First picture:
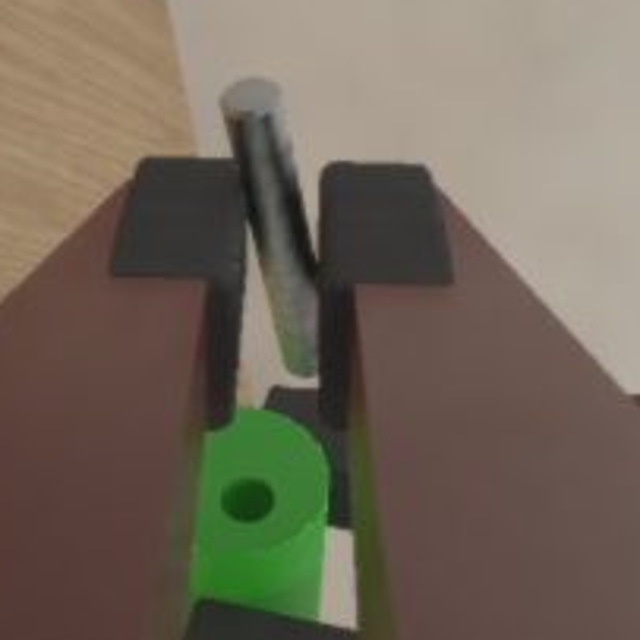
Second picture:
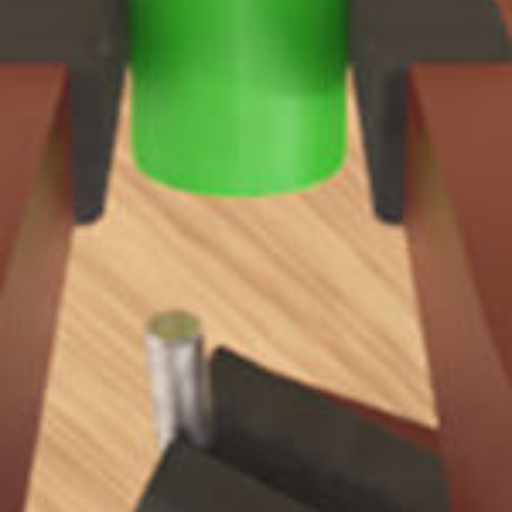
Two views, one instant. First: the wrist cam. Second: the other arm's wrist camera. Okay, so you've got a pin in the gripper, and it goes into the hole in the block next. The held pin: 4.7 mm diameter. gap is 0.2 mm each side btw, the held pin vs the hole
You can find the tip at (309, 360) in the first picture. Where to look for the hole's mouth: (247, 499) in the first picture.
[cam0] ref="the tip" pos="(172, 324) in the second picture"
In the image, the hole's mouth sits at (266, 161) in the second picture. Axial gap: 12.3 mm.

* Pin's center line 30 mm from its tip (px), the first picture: (252, 108)
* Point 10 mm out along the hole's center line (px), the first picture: (248, 430)
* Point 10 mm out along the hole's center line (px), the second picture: (266, 276)
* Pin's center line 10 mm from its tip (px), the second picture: (183, 423)
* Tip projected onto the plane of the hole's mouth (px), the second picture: (170, 180)
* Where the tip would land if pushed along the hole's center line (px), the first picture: (305, 445)
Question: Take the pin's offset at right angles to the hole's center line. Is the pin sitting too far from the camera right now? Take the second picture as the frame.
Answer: No
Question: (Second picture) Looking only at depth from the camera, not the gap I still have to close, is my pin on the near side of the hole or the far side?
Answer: It's on the near side.
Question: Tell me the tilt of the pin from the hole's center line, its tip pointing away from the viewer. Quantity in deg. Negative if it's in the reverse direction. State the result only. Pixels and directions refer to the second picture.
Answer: -9
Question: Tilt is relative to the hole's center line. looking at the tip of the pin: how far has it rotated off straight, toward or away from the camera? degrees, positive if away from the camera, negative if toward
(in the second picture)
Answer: -9°
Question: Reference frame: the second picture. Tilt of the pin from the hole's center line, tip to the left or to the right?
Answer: Left
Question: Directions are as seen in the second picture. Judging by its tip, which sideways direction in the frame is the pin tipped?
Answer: Left
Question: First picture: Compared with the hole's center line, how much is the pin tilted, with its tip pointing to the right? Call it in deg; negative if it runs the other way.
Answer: 10
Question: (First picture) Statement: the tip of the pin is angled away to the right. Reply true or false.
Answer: true
